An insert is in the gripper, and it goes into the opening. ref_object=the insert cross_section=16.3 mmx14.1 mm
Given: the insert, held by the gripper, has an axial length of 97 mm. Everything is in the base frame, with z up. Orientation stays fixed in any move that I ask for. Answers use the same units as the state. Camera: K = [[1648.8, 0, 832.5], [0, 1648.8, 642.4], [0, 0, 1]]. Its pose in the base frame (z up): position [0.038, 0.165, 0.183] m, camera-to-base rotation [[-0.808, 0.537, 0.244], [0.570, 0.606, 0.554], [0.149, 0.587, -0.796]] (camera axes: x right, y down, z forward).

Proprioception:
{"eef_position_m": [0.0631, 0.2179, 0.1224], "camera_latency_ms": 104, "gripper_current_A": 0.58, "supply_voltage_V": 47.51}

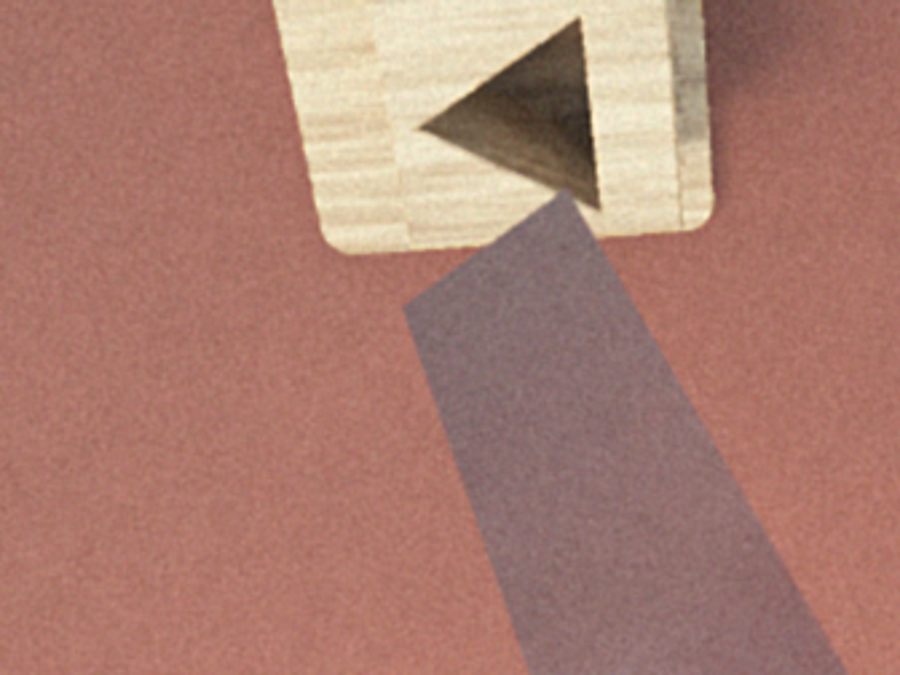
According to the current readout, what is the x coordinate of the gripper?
0.0631 m
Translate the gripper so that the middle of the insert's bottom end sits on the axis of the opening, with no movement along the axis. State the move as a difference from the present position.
[-0.0013, 0.0008, 0.0000]
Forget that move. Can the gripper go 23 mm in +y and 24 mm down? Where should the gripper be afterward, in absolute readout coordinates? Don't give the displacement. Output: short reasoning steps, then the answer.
Now at [0.0631, 0.2179, 0.1224]
Move by [0.0000, 0.0230, -0.0240]
x: 0.0631 + 0.0000 = 0.0631
y: 0.2179 + 0.0230 = 0.2409
z: 0.1224 - 0.0240 = 0.0984
Answer: [0.0631, 0.2409, 0.0984]
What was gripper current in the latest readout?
0.58 A
